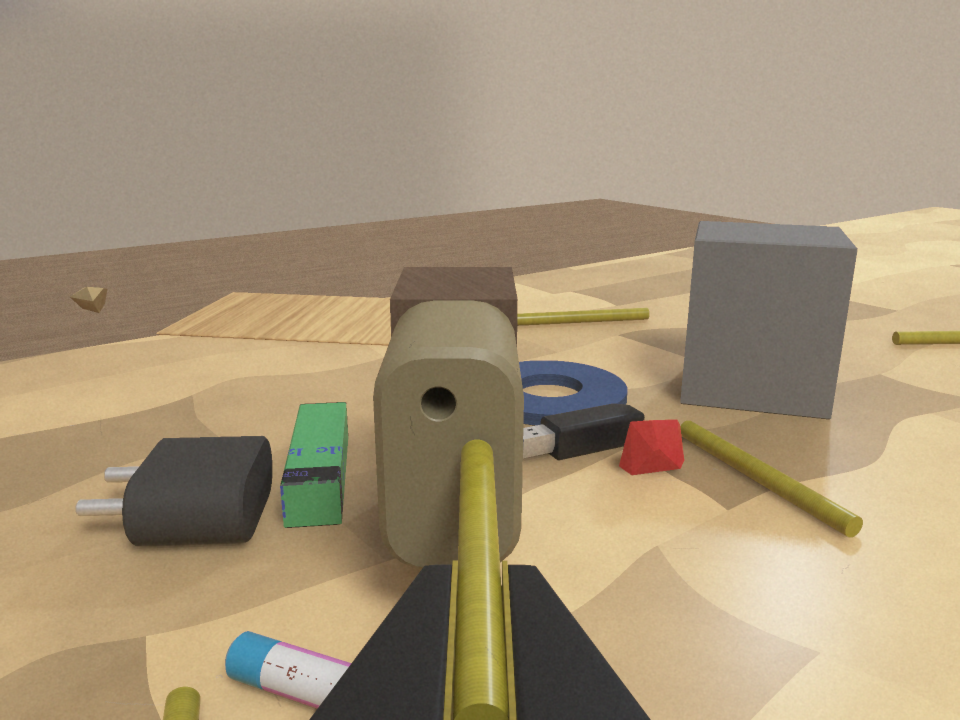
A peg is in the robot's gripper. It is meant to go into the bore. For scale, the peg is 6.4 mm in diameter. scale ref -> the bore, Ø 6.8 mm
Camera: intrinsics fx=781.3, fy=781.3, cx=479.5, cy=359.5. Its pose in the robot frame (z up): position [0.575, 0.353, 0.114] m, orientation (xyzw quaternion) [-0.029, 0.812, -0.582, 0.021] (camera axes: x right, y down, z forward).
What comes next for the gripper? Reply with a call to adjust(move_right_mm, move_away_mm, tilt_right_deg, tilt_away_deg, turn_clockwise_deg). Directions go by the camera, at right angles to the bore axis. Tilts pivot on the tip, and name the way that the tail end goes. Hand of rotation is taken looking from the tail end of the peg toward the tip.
adjust(-8.2, -9.5, -1, 1, 0)
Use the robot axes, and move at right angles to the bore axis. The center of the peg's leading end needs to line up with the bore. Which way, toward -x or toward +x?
+x
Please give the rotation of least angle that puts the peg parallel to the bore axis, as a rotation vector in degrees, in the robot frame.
[-1, 0, -1]
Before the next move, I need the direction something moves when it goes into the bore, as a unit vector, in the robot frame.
[0.07, -1.00, 0.00]
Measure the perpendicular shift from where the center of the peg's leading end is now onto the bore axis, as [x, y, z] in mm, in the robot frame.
[7.5, 0.5, 10.1]
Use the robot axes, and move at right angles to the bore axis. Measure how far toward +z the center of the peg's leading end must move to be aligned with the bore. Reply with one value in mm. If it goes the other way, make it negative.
10
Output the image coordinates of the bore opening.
[438, 404]
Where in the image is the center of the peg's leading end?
[477, 454]
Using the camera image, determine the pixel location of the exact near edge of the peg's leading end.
[478, 439]
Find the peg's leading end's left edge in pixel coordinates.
[461, 453]
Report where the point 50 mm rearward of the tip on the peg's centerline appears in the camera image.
[479, 608]
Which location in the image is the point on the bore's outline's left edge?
[421, 403]
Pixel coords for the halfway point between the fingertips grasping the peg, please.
[479, 581]
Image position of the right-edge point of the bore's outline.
[455, 405]
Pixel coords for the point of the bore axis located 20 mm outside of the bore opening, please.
[432, 447]
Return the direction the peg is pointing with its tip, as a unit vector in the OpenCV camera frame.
[-0.01, -0.31, 0.95]
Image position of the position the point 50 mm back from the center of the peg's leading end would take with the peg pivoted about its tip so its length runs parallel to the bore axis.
[475, 612]
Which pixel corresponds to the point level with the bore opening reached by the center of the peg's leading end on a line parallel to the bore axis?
[477, 450]
